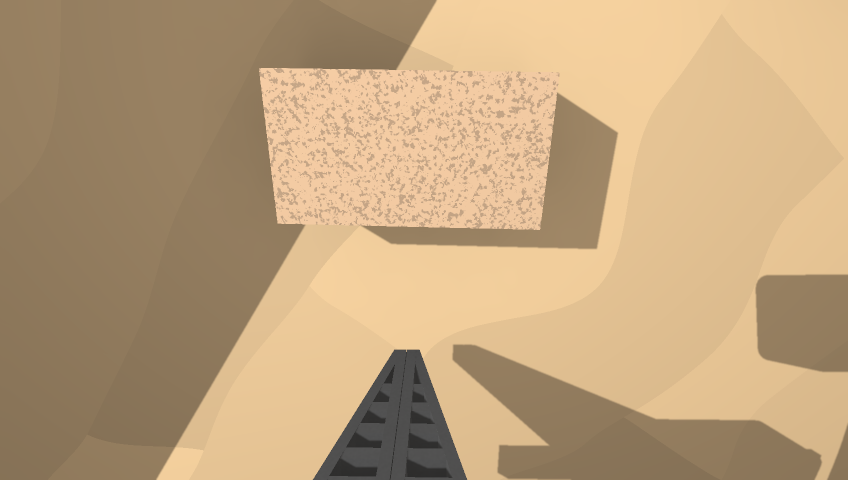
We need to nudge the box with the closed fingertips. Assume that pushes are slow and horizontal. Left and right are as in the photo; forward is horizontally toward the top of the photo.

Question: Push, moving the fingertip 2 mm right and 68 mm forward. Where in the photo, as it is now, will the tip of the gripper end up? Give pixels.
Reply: (410, 146)

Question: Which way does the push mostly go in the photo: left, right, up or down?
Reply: up

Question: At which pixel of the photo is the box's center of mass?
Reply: (411, 145)

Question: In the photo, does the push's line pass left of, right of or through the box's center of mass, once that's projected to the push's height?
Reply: Through it

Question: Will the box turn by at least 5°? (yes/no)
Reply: no
